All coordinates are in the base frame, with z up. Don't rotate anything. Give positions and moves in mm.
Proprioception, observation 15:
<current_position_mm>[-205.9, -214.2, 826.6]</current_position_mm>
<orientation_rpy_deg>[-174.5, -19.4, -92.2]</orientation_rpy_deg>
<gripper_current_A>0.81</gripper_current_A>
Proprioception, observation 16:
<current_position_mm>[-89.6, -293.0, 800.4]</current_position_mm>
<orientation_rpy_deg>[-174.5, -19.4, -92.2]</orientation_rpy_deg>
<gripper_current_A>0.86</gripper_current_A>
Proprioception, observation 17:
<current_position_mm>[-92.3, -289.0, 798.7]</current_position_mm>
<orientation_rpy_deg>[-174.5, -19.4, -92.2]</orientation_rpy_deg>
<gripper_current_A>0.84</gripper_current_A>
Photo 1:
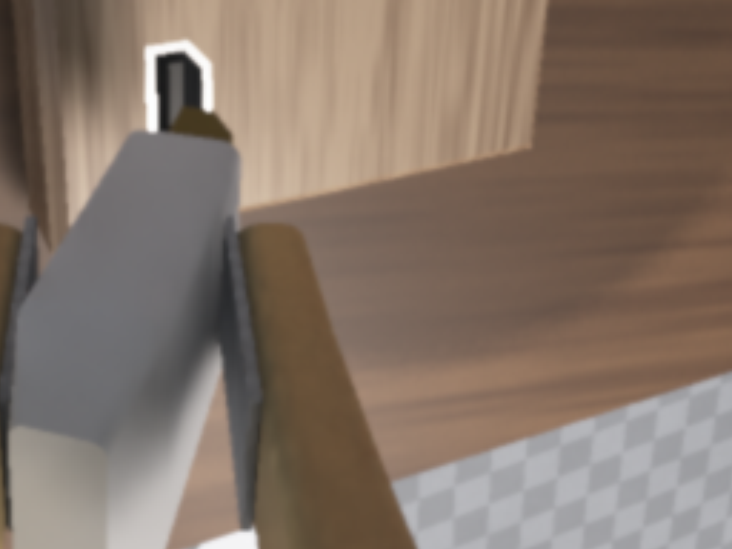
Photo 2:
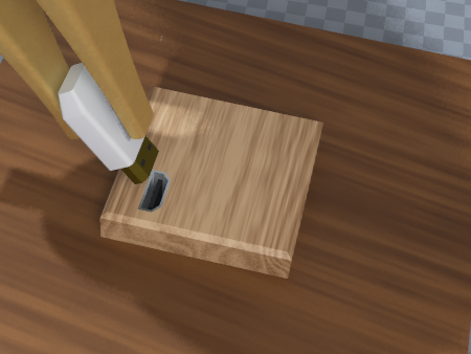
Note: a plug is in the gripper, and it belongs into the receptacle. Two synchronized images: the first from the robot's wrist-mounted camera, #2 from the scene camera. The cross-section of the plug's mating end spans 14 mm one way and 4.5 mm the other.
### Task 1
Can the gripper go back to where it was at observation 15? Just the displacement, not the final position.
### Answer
[-113.6, 74.8, 27.9]

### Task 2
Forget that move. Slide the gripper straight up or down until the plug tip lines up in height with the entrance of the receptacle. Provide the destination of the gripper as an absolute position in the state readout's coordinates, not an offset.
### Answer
[-92.3, -289.0, 787.1]
